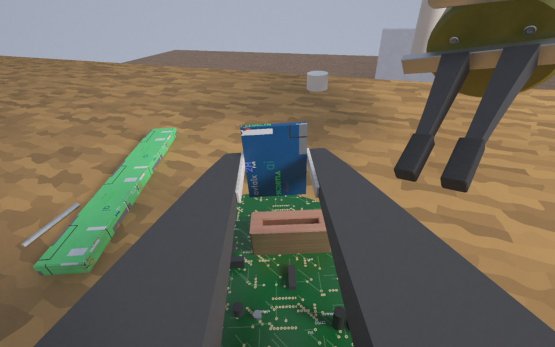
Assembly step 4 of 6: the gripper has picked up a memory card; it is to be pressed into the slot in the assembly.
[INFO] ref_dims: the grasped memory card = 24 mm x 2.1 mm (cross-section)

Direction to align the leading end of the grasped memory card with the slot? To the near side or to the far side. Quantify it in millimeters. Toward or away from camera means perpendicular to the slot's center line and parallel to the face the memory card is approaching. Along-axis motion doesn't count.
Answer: 2 mm to the near side

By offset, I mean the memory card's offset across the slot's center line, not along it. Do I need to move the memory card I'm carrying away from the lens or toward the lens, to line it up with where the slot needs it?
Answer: I need to move it toward the lens.

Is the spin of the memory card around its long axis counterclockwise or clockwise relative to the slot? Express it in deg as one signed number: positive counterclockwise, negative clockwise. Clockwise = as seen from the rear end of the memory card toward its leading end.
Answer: 1

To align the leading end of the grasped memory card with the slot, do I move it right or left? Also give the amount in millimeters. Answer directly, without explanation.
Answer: 5 mm right
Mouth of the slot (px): (290, 221)
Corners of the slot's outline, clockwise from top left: (262, 219), (318, 217), (319, 222), (262, 224)
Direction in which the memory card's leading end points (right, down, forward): [0.05, 0.83, 0.56]
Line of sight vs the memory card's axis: 51°
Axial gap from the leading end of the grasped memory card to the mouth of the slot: 13 mm
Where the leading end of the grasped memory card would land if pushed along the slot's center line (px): (279, 217)
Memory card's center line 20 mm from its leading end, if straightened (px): (275, 153)
